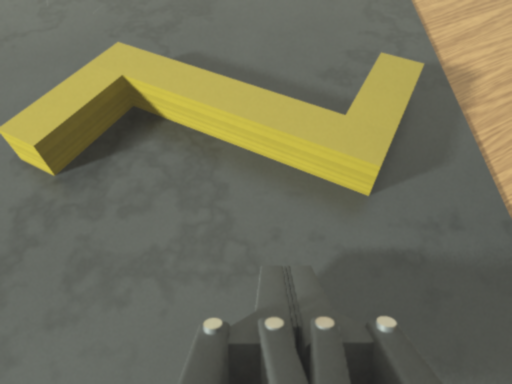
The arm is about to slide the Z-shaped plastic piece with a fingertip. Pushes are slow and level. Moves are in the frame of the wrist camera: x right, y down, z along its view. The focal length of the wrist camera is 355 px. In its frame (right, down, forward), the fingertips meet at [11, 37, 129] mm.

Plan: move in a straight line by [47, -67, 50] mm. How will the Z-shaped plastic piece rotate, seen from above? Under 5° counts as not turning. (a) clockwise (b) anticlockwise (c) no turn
b
